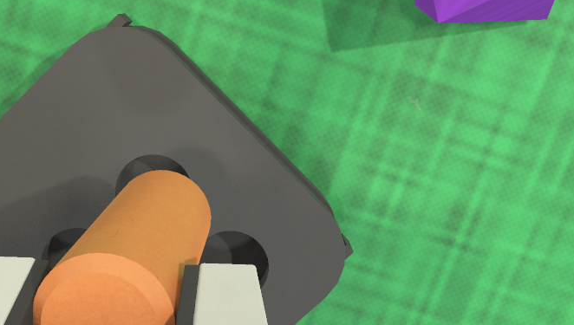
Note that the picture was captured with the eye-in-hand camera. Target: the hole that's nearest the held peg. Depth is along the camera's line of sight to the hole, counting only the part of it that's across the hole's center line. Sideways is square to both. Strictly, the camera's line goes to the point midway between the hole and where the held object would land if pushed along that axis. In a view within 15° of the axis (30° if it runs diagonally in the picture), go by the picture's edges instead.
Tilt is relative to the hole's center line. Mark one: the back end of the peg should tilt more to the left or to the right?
right
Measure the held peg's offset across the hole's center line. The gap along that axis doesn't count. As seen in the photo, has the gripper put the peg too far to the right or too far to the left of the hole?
It has put it too far to the right.
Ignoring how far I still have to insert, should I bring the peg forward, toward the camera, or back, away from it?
I should bring it back.
